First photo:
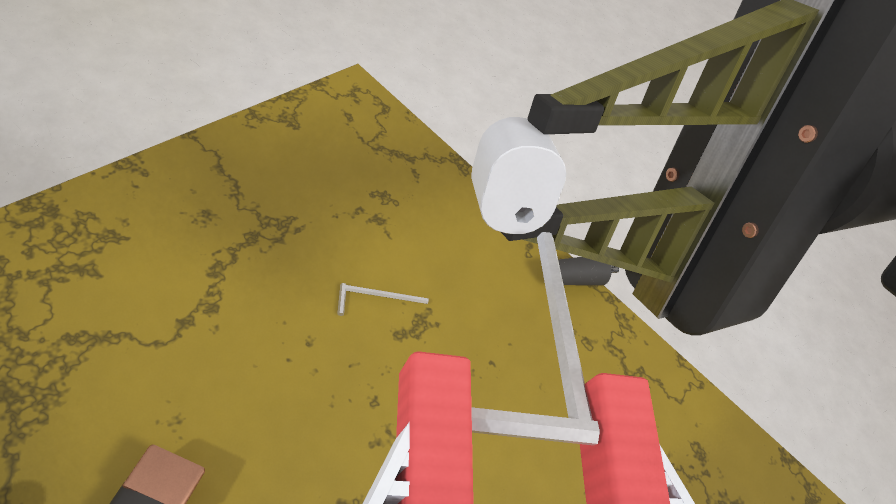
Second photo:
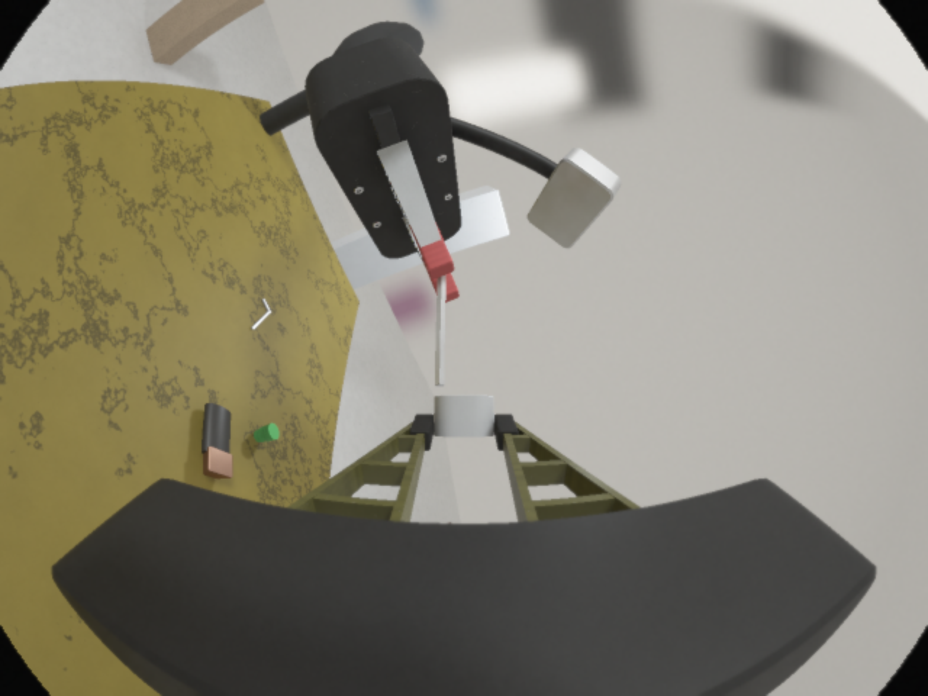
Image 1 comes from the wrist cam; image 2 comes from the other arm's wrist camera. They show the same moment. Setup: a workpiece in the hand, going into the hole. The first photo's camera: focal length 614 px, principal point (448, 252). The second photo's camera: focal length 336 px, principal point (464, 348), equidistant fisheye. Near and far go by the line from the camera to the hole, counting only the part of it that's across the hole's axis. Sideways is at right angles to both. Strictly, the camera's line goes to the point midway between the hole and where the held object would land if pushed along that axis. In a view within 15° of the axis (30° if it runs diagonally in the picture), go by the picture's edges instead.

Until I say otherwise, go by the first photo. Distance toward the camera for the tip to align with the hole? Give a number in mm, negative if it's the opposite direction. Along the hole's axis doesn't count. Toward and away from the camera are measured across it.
6
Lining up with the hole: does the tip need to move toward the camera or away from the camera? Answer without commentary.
toward
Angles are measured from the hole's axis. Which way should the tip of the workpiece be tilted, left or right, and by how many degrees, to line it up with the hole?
Left, 6 degrees
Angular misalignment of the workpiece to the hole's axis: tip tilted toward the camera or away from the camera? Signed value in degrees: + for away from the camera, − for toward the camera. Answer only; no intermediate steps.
4
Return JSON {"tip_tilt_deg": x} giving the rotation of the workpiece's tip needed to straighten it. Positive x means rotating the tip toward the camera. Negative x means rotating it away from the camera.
{"tip_tilt_deg": 4}
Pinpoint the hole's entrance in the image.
(524, 215)
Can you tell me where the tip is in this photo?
(545, 238)
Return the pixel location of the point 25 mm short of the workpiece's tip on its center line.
(558, 303)
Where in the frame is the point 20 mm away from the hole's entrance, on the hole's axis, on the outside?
(543, 264)
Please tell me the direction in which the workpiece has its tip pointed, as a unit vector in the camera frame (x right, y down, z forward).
[0.02, -0.58, 0.82]
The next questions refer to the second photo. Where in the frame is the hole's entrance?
(448, 396)
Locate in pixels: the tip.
(439, 385)
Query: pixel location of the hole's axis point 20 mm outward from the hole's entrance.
(449, 347)
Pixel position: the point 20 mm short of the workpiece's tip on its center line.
(440, 337)
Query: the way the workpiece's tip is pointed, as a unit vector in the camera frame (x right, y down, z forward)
[0.00, 0.95, -0.32]
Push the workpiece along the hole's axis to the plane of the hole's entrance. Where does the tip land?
(439, 395)
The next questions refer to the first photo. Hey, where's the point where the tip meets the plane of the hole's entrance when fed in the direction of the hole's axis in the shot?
(541, 229)
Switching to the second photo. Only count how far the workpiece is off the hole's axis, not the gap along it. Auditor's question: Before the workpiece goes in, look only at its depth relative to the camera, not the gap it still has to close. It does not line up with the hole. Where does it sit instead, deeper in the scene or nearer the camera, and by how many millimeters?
Nearer the camera, 5 mm
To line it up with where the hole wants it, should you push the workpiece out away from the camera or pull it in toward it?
Push out
